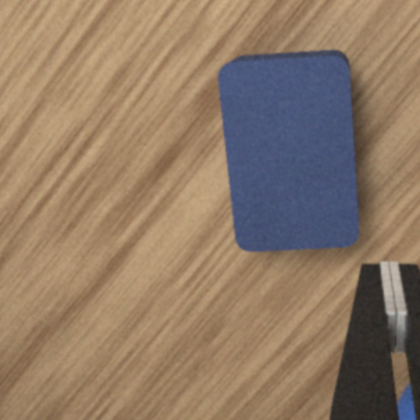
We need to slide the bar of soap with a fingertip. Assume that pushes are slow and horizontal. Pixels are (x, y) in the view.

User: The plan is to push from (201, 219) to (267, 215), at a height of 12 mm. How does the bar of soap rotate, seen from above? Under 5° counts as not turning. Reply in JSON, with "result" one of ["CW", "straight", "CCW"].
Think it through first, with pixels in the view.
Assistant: In the view, it goes mostly right.
The center of mass is at (293, 149).
The push's line passes below the center of mass.
Pushing right, below the center of mass, turns it counterclockwise.
Answer: {"result": "CCW"}
